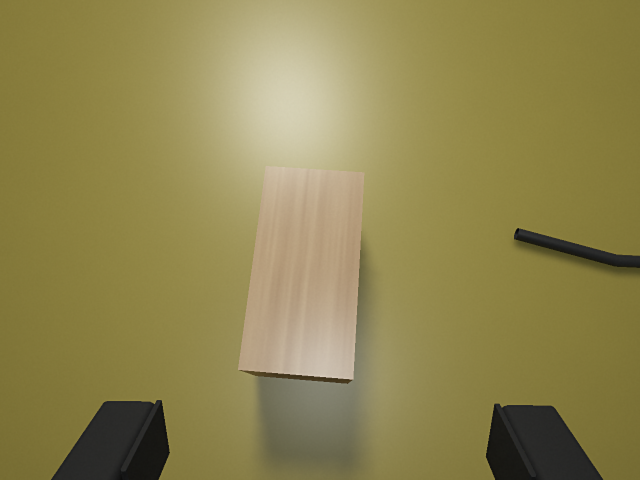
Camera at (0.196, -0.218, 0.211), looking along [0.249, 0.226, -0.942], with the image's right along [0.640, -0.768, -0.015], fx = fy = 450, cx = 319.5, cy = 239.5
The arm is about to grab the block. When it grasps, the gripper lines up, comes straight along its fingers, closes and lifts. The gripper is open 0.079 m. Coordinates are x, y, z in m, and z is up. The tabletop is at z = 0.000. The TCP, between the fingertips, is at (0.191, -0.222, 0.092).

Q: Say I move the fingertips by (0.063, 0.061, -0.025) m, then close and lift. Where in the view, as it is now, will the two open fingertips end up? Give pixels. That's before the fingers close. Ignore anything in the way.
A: (200, 162) and (418, 162)

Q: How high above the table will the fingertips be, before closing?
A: 0.067 m

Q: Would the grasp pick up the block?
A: No
